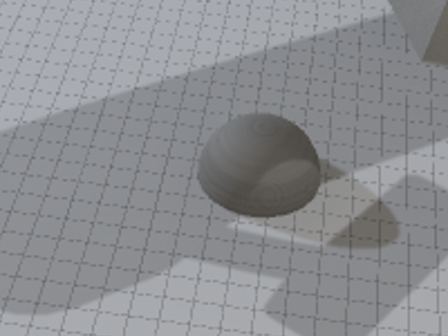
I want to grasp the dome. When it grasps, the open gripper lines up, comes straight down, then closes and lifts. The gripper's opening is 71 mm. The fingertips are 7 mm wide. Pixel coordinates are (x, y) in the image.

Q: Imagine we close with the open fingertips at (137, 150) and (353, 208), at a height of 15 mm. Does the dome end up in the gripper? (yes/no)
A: no
